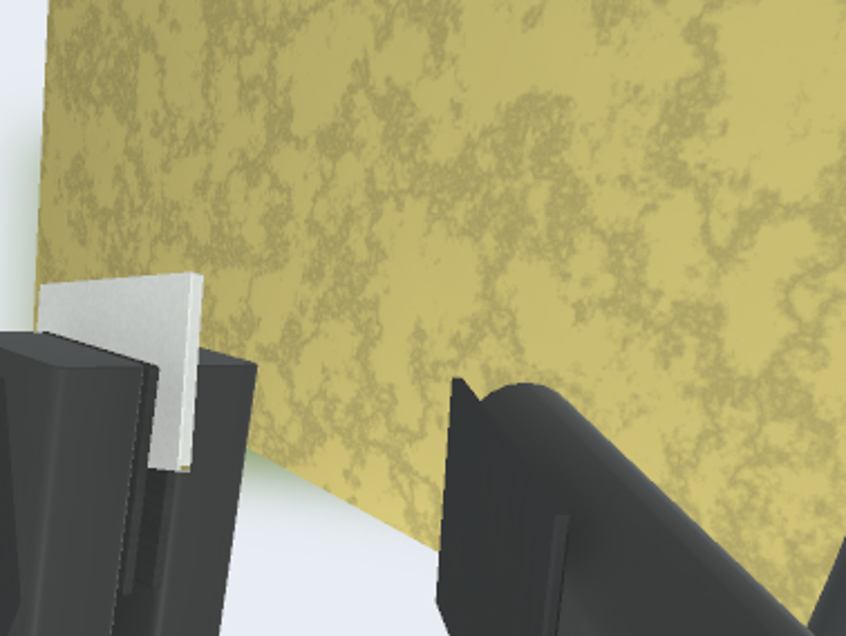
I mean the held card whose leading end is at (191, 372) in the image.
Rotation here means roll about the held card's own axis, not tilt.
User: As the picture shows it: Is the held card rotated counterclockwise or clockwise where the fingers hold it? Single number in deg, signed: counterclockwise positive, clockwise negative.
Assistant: -5.5
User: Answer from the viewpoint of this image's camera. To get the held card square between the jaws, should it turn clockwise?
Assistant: No
